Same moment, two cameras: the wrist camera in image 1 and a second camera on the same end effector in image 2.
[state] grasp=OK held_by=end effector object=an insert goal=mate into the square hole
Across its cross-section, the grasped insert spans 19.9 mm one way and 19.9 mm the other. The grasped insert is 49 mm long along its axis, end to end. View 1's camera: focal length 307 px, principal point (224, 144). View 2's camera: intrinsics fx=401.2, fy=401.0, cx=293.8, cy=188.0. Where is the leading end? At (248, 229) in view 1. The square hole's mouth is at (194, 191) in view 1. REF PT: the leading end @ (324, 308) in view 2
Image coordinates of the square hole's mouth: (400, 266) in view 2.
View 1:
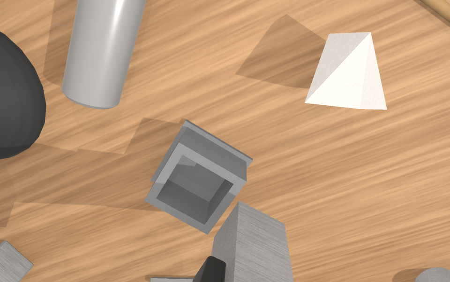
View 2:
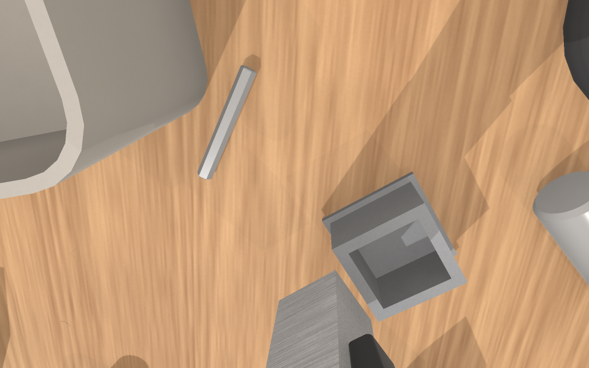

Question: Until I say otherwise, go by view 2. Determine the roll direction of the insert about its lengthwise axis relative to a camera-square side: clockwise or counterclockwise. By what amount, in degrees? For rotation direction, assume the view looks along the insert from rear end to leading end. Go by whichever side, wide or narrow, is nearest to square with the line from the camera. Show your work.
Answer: Across its leading end, its midline runs from (299, 321) to (350, 295)
Square to the camera, that would run from (294, 307) to (355, 309)
So it's rolled about 33° counterclockwise
Final answer: 33° counterclockwise
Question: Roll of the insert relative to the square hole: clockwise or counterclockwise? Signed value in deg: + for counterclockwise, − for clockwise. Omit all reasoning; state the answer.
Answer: 3
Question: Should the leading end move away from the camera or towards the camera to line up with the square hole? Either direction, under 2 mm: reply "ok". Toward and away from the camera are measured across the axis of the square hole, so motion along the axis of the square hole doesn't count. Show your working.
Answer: View 2: leading end at (324, 308), square hole at (400, 266)
View 1: leading end at (248, 229), square hole at (194, 191)
Let g be the gap along the axis, d the offset away from view 2's camera, and s the offset to the right in view 2
s ≈ -24.2 mm
In view 2 it looks 5.5 mm out along the axis: 0.54 g + 0.83 d + 0.15 s = 5.5
In view 1 it looks 8.1 mm out along the axis: 0.52 g - 0.7 d - 0.49 s = 8.1
Solving: g = 4.0 mm, d = 8.4 mm
Final answer: towards
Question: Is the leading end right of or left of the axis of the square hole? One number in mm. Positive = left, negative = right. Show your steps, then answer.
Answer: Leading end at (324, 308), square hole at (400, 266)
Gap along the axis ≈ 4.1 mm
Pushed straight in, it lands at (324, 300)
Its miss has a component of 80.1 px left
Scale that way ≈ 3.31 px/mm
Offset = 80.1 / 3.31 = 24.2 mm
Final answer: 24.2
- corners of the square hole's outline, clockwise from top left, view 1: (182, 154), (233, 184), (204, 224), (155, 198)
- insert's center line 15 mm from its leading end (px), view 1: (248, 257)
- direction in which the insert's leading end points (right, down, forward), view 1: [0.08, -0.39, 0.92]
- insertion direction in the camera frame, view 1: [0.06, -0.36, 0.93]
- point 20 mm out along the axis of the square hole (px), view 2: (415, 308)
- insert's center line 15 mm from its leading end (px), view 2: (324, 342)
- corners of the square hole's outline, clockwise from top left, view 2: (348, 253), (418, 218), (451, 278), (383, 309)
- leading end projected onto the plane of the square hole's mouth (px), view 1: (248, 222)
